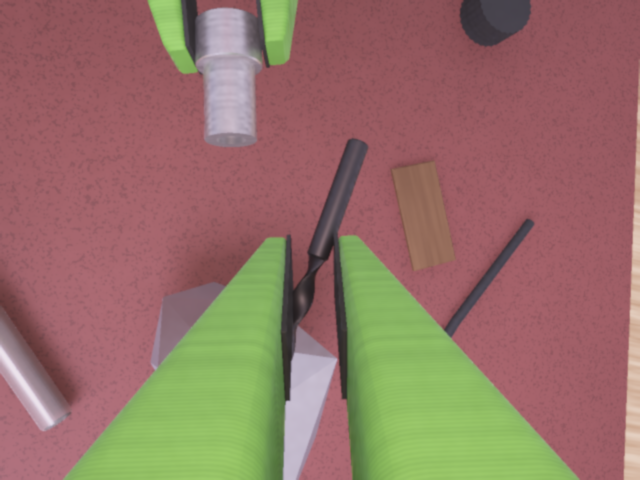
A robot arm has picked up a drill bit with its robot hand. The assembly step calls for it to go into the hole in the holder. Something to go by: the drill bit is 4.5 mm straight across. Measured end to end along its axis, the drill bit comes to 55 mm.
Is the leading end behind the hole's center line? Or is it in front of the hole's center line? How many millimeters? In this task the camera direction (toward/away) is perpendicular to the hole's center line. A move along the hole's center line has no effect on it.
1 mm behind
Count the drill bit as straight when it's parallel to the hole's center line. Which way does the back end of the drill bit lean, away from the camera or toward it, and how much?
Away from the camera, 2 degrees.
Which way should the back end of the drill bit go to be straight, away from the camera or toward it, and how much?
Toward the camera, 2 degrees.
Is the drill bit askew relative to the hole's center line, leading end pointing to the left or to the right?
Right
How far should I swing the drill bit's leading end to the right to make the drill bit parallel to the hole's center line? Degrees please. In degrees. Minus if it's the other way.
-22
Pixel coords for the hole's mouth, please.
(231, 140)
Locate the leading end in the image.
(358, 141)
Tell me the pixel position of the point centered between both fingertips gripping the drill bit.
(313, 264)
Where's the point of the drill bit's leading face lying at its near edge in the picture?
(359, 139)
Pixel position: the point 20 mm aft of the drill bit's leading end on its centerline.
(325, 235)
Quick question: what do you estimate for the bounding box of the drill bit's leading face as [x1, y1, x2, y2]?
[350, 138, 367, 145]
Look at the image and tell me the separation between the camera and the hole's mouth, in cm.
12.0 cm
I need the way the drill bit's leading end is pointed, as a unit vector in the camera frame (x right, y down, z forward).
[0.34, -0.94, 0.08]
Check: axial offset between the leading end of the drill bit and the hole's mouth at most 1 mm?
Yes
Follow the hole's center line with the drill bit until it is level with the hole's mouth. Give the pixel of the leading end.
(358, 138)
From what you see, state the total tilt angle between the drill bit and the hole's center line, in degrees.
22
